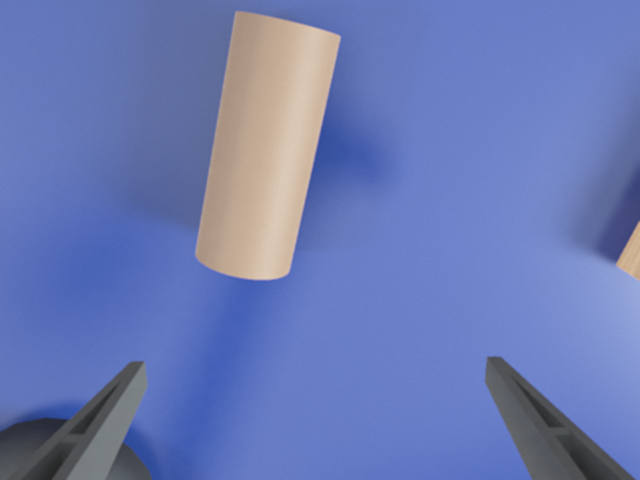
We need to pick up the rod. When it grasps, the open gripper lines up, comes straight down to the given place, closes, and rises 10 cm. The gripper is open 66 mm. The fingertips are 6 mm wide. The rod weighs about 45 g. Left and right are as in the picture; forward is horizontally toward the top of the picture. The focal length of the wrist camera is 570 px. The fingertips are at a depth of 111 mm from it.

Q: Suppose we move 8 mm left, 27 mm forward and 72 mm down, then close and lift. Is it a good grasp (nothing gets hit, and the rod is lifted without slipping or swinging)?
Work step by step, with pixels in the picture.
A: Open fingertips: [179, 172] and [399, 170]
Their height above the table: 16 mm
Way in: clear.
The fingers overlap it by 14 mm from their tips.
Width at the pads: 30 mm
Once gripped, the pads press on it about 10° from head-on.
Weight: about 45 g
Center of mass: [264, 149], 7 mm horizontally from the middle of where it's gripped
The pads can hold that.
Answer: Yes.

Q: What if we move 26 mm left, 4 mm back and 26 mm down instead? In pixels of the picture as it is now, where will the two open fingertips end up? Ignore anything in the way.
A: [67, 334] and [343, 331]

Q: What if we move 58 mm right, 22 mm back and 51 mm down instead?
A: [400, 349] and [626, 346]

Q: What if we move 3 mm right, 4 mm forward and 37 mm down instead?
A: [195, 285] and [455, 281]

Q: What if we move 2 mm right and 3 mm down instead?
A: [158, 365] and [488, 361]

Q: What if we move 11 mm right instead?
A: [203, 373] and [542, 368]

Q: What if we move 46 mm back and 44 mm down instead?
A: [202, 435] and [428, 432]

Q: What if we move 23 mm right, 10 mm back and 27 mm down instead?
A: [274, 353] and [542, 349]

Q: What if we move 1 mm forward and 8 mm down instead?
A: [156, 348] and [475, 344]
